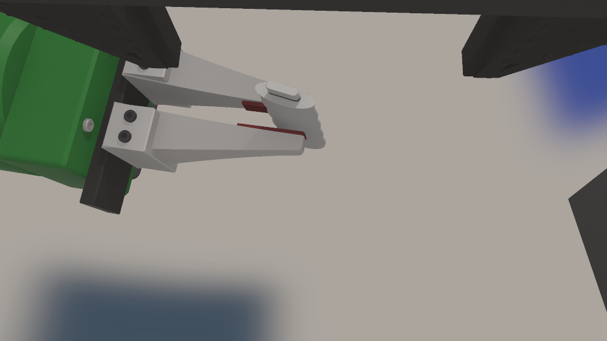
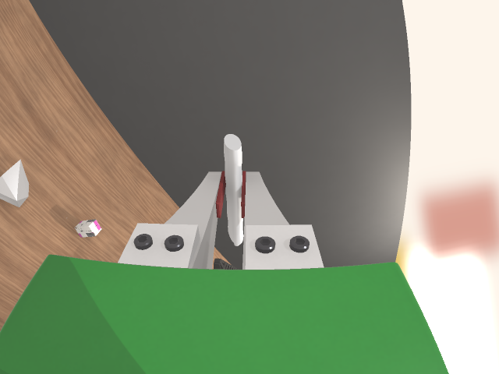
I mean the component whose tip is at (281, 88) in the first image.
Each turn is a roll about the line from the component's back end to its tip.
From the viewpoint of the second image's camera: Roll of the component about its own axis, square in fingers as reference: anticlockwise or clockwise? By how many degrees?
Anticlockwise, 10 deg

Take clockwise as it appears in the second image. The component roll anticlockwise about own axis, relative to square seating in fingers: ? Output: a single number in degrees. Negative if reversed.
10

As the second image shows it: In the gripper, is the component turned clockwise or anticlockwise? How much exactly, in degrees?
Anticlockwise, 10 deg

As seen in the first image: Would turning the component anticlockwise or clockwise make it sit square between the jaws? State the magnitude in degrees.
Anticlockwise, 10 deg
